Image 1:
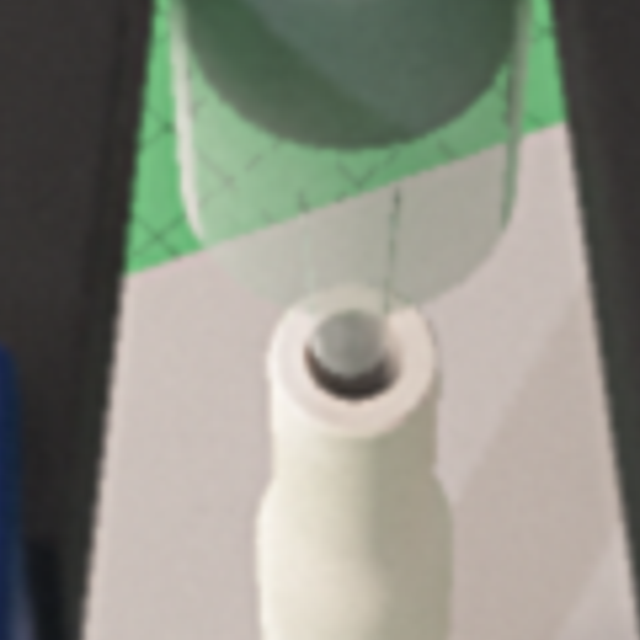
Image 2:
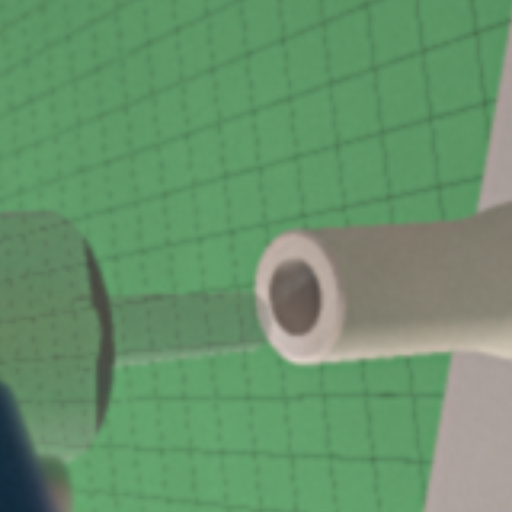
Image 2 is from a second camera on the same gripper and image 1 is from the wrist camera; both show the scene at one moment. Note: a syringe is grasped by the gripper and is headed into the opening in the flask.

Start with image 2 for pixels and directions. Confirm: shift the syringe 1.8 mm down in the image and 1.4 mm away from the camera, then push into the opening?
Not yet. That move goes the wrong way. Move the syringe 1.8 mm up in the image and 1.4 mm away from the camera. Then slide it straight in.
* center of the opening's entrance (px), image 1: (355, 355)
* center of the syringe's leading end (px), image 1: (349, 342)
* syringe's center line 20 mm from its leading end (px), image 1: (349, 160)
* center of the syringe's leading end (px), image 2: (253, 321)
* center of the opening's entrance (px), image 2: (294, 296)
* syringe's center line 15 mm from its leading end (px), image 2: (93, 332)
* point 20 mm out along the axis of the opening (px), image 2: (86, 311)
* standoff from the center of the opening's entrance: 5.3 mm
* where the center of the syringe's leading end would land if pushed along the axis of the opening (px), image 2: (307, 316)
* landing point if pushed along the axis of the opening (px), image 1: (349, 385)
